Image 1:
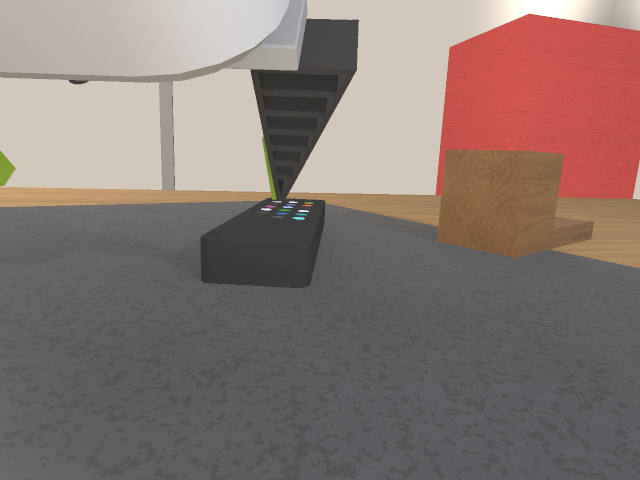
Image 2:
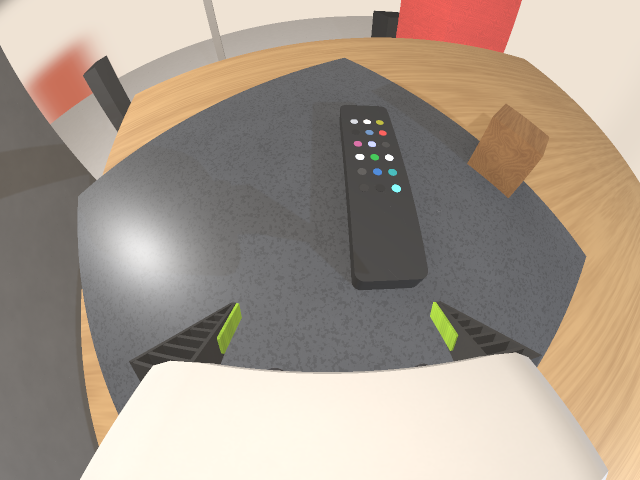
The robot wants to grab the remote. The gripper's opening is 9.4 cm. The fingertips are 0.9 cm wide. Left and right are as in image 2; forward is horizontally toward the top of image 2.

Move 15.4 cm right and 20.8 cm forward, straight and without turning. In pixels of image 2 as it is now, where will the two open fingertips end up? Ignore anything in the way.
(433, 89) and (503, 105)

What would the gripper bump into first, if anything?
The stepped block

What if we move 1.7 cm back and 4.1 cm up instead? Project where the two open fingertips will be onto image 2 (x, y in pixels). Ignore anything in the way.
(198, 333) and (481, 329)

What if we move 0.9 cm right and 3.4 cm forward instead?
(263, 248) and (436, 247)
